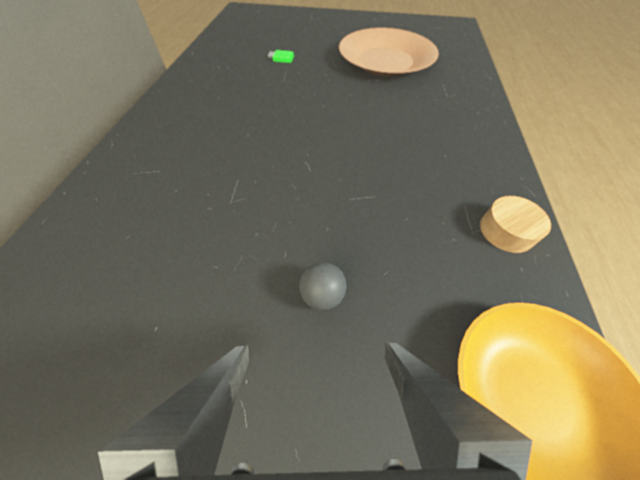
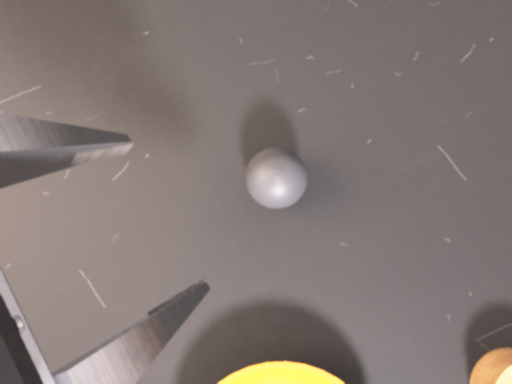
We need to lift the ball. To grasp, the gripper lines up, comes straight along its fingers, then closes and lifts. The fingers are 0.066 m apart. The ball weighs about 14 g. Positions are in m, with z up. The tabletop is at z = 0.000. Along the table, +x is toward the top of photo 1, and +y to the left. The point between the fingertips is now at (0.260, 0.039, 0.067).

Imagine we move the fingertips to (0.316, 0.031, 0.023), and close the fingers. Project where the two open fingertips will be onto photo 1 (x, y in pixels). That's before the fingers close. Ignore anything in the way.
(283, 284) and (373, 282)

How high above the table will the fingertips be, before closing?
0.023 m

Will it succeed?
Yes.

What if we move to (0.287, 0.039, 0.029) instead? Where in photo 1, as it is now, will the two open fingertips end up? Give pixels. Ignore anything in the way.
(267, 320) and (367, 318)

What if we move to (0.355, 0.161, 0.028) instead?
(122, 235) and (206, 233)

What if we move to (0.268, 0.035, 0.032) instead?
(269, 350) and (378, 348)
